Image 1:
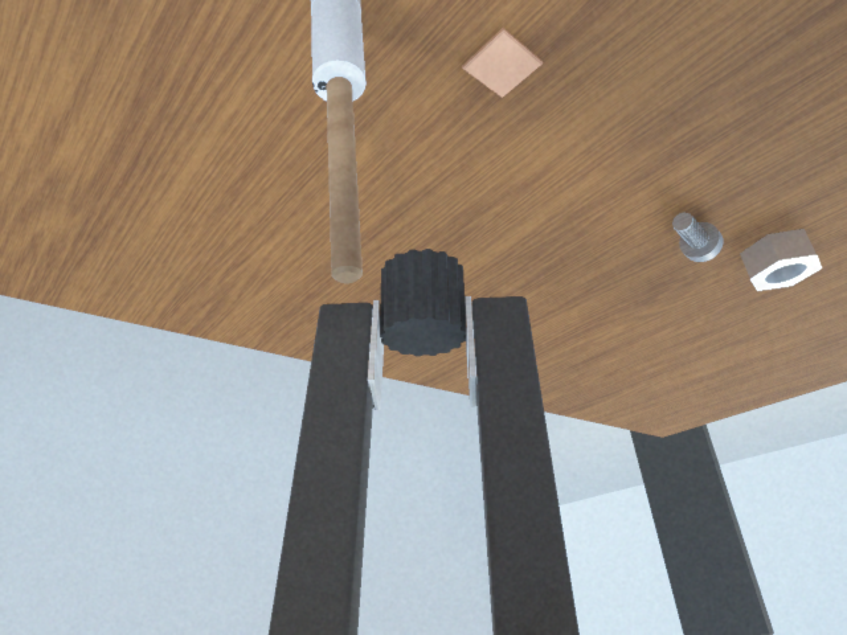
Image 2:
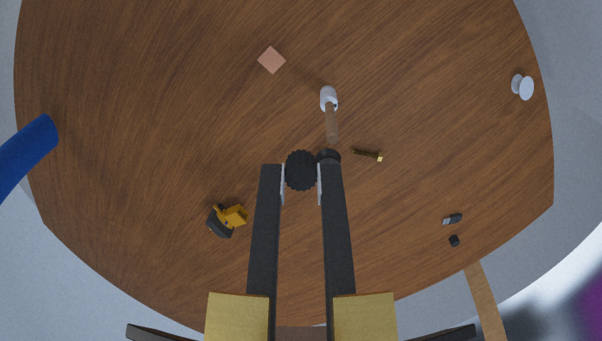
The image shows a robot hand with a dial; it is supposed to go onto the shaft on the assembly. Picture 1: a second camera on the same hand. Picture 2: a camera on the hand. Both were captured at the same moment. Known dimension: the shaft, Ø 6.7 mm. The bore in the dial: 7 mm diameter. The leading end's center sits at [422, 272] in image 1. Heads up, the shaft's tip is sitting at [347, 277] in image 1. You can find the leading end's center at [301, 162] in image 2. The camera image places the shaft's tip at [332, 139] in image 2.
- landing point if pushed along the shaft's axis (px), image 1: [419, 241]

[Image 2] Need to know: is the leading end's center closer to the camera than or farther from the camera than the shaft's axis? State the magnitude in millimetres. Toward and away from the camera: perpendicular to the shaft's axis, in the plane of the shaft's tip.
11 mm farther

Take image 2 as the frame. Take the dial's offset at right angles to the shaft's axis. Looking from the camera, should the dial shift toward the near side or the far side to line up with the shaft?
Near side
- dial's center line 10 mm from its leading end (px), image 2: [301, 173]
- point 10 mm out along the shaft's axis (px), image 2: [333, 148]
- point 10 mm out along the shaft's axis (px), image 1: [348, 318]
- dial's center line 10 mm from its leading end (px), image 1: [423, 317]

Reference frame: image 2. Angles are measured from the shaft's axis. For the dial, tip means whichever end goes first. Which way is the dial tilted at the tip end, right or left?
Left

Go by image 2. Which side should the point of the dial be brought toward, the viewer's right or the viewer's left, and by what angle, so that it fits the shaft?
The viewer's right, 5°
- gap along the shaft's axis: 7 mm
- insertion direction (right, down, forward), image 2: [0.08, -0.56, 0.82]
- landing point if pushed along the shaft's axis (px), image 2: [302, 155]
